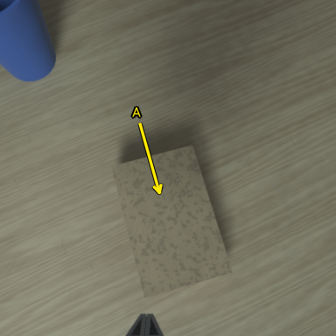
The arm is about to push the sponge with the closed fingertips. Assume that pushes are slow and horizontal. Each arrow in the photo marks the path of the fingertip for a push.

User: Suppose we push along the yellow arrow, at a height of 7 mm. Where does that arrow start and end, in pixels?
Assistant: From (140, 124) to (159, 192)

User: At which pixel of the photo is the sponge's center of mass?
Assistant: (169, 220)

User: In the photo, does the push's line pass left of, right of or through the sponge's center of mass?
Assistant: Through it

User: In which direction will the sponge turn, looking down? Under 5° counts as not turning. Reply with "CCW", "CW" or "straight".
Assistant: straight
